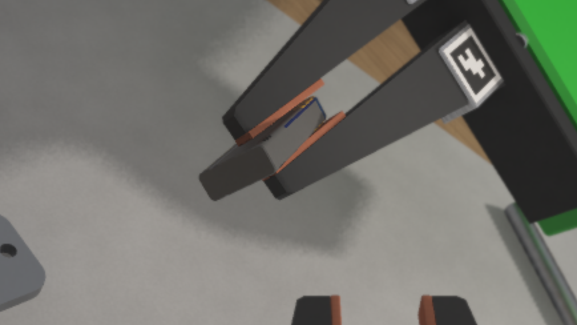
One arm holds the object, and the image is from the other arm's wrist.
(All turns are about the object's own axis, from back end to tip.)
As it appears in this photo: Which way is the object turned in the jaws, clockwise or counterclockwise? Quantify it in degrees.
clockwise, 7 deg

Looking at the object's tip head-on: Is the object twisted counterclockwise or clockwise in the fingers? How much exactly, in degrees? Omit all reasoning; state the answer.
clockwise, 7 deg
